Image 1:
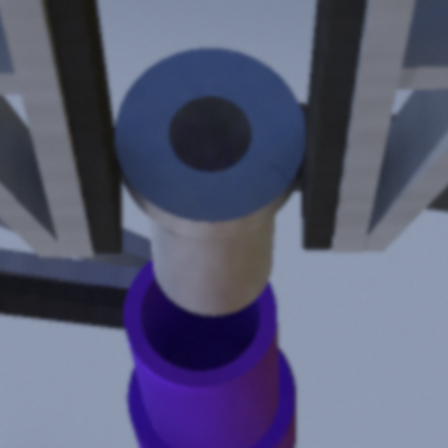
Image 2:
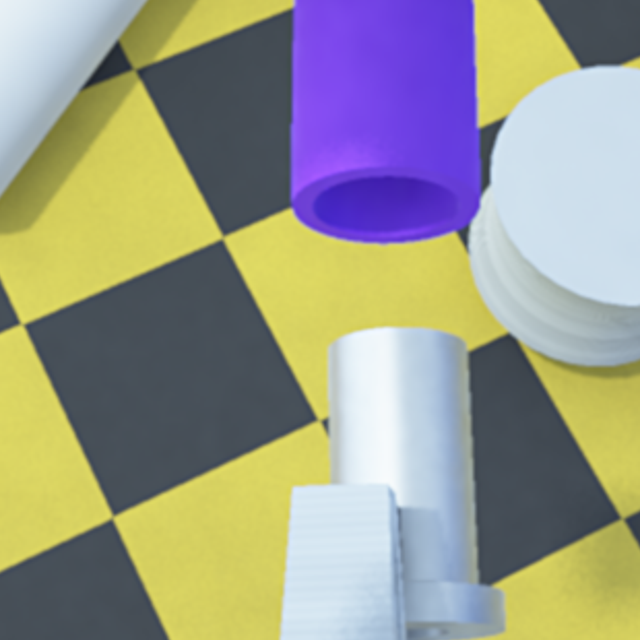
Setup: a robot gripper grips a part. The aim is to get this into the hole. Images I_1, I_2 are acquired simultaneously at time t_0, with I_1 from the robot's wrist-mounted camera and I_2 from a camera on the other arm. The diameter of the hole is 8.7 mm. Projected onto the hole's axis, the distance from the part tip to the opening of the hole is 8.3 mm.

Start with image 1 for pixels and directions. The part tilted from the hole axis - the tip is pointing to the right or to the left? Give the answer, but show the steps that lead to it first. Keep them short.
Tip at (213, 258)
10 mm back along its center line: (211, 186)
If it were straight, that would be at (205, 188)
The difference has a component of 6.2 px to the right
At about 16.57 px/mm, that's 6.2 / 16.57 = 0.4 mm
Its tail end leans asin(0.4 / 10) = 2° that way, so its tip points to the left
Final answer: left
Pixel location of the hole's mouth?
(200, 313)
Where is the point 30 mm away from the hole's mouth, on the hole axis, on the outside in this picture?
(170, 94)
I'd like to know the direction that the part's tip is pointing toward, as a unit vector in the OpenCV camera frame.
[-0.02, 0.20, 0.98]
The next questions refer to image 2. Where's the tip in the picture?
(397, 349)
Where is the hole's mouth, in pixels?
(386, 207)
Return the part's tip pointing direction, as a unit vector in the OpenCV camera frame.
[-0.03, -0.95, 0.30]
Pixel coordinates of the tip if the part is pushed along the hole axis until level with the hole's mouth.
(395, 216)
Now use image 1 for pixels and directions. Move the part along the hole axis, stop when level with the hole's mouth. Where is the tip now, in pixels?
(218, 307)
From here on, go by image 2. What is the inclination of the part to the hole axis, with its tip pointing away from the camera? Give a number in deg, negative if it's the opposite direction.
-2
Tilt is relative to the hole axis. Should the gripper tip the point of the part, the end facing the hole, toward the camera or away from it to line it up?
Away from it
